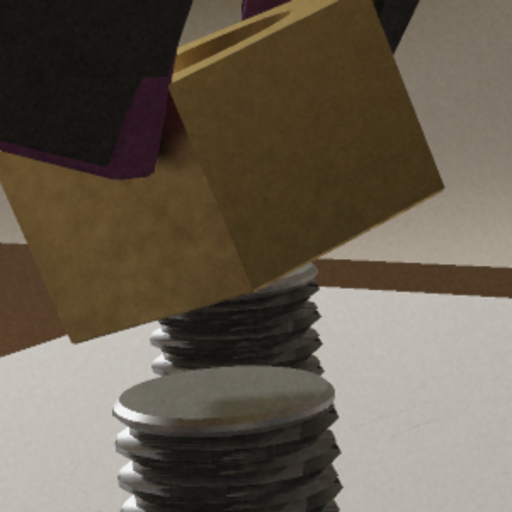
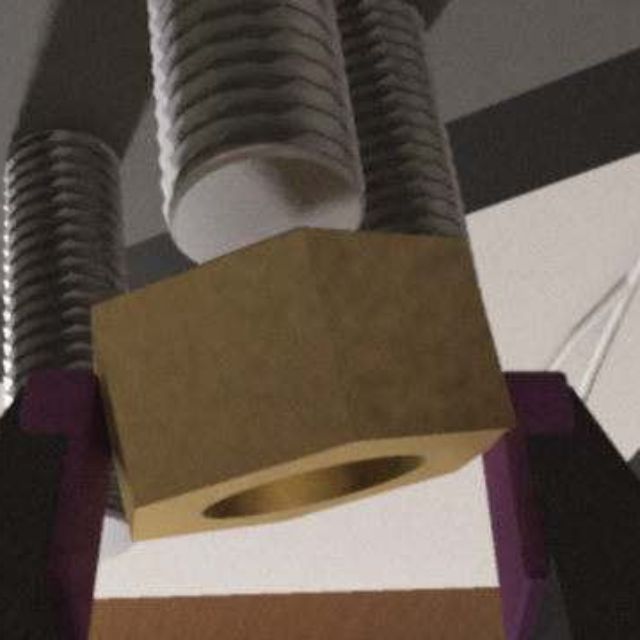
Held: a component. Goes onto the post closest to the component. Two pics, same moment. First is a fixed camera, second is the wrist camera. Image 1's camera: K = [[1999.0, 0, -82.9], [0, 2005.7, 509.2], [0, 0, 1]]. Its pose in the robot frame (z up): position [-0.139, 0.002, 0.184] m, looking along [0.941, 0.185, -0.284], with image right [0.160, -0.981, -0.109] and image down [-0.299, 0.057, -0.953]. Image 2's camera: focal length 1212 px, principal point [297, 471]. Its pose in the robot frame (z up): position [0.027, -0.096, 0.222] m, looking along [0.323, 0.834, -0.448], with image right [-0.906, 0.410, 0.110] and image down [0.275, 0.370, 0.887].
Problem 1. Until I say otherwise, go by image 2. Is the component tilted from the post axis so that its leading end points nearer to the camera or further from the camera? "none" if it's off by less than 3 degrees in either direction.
nearer

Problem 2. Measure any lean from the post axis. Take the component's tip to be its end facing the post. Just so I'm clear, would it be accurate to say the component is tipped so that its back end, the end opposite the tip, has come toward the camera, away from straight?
No

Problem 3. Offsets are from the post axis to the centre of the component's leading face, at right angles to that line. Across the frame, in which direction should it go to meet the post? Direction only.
right

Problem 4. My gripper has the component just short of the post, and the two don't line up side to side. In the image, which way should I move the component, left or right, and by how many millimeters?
Right, 1.0 mm

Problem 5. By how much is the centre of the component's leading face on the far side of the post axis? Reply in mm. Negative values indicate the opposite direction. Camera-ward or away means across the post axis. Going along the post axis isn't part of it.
-4.1
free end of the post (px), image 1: [222, 391]
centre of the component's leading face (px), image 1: [254, 250]
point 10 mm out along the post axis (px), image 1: [216, 297]
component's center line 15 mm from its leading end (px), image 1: [197, 113]
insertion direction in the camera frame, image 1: [0.11, 0.95, 0.28]
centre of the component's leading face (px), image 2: [269, 306]
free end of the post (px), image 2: [267, 220]
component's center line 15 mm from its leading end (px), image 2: [302, 439]
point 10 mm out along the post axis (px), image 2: [276, 291]
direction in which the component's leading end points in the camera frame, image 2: [-0.23, -0.96, 0.16]
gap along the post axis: 14.7 mm
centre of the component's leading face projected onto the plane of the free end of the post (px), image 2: [256, 198]
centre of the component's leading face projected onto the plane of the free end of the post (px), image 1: [263, 389]

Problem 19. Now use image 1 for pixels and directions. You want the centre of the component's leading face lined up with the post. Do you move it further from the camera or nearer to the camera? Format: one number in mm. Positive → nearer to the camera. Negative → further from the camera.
-0.7
